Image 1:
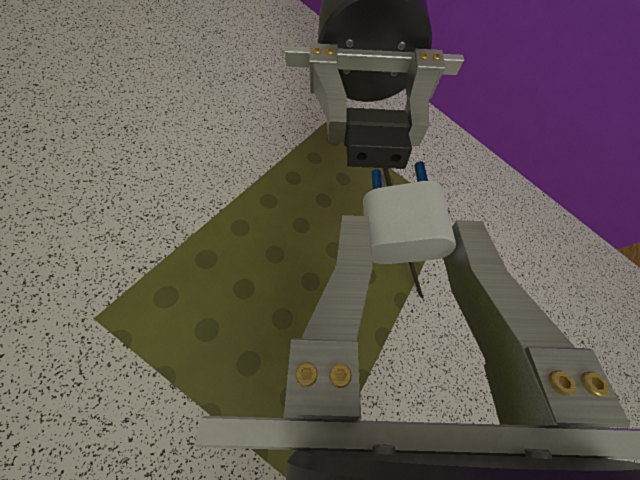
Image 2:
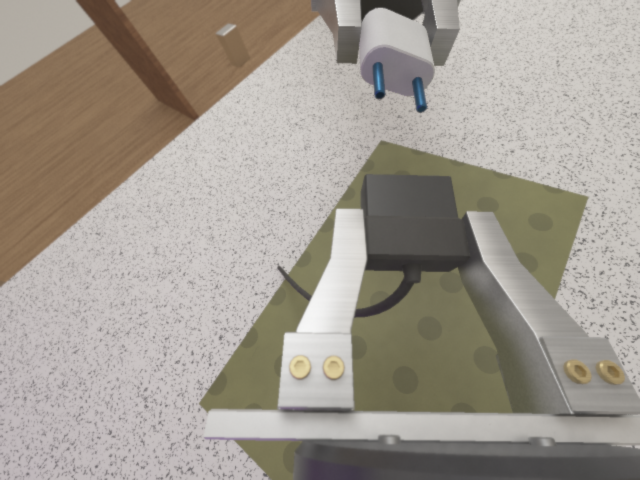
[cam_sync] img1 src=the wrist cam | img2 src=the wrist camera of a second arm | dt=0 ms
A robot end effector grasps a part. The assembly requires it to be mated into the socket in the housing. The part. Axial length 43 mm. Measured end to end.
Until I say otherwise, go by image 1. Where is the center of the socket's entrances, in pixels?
(378, 157)
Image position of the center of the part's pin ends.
(397, 167)
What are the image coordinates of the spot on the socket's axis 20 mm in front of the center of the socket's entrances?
(381, 183)
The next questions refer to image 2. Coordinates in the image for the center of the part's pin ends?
(401, 102)
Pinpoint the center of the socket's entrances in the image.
(403, 184)
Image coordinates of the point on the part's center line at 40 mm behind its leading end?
(393, 40)
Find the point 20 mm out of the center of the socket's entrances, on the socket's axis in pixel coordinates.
(399, 146)
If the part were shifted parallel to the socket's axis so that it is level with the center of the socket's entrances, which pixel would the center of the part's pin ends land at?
(407, 158)
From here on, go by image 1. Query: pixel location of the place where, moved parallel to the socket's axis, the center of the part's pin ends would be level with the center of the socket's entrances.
(390, 131)
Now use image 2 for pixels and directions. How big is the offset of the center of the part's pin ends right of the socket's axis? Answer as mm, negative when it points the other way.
2.8
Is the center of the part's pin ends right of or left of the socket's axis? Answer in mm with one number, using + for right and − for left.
2.8
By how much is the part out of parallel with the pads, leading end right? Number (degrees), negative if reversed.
0
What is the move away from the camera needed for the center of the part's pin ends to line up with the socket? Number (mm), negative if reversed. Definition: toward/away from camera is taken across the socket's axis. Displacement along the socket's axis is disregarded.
17.1
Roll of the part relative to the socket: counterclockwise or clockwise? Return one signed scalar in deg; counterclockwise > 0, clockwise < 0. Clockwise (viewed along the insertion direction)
18
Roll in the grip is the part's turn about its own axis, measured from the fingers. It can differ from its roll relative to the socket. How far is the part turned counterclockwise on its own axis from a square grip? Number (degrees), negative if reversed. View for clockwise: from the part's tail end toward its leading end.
18
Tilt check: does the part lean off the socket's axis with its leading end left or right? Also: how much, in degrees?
0 degrees
